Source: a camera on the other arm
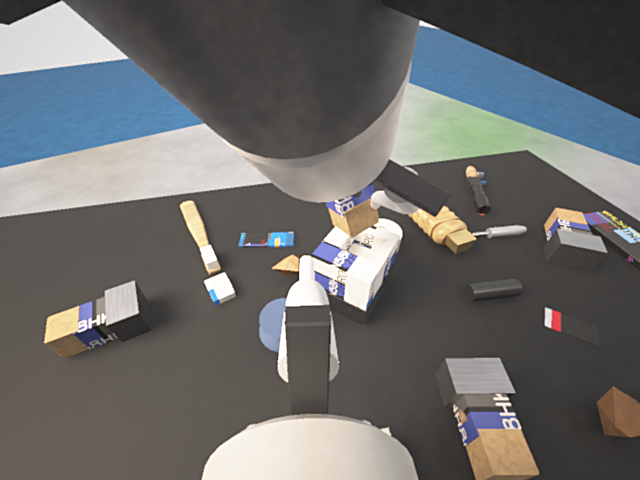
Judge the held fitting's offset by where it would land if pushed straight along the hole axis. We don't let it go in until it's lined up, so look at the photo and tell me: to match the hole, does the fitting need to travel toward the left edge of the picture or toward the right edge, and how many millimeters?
Toward the right edge, 6.6 mm

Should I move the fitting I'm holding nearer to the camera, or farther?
I should move it farther.

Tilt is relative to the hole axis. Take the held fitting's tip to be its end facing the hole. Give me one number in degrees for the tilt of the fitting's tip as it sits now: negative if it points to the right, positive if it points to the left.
-17.0°

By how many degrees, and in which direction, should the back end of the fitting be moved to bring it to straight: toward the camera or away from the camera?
5.1°, toward the camera

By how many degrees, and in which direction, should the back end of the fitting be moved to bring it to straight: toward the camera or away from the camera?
5.1°, toward the camera

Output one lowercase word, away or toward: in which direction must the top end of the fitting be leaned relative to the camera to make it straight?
toward

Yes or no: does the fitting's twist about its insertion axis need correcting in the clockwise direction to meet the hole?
No

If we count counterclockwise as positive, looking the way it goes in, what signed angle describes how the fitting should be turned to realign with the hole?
29.1°

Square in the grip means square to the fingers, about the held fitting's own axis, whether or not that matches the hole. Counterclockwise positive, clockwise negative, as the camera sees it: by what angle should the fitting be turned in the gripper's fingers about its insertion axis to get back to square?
28.2°

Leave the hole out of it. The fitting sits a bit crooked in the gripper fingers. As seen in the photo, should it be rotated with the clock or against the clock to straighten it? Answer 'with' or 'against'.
against
